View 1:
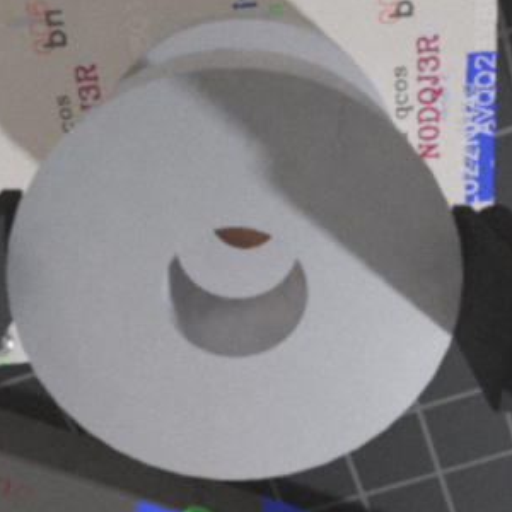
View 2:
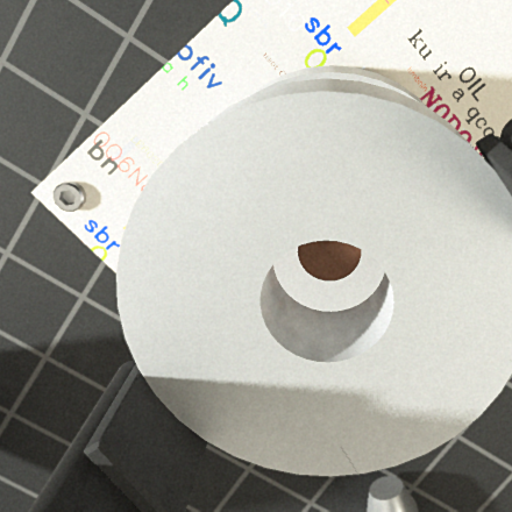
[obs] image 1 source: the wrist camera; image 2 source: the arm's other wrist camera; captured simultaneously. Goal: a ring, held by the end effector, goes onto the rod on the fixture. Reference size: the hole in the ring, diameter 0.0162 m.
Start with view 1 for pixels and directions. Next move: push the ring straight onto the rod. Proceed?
Yes. It's lined up and straight, so push it straight on.

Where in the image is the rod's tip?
(244, 216)

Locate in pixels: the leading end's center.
(237, 242)

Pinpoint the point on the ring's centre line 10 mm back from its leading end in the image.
(236, 276)

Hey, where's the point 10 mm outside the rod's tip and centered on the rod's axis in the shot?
(244, 245)

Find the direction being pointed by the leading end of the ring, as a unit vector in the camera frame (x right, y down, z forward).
[-0.01, -0.32, 0.95]

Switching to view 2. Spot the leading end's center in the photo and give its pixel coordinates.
(329, 259)

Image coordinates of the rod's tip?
(329, 251)

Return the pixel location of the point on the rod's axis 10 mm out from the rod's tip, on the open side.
(327, 276)

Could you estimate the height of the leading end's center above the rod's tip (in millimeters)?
6.9

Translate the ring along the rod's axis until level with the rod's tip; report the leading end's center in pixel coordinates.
(330, 243)

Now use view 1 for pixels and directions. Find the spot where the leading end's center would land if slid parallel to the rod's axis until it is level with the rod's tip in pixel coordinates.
(237, 223)
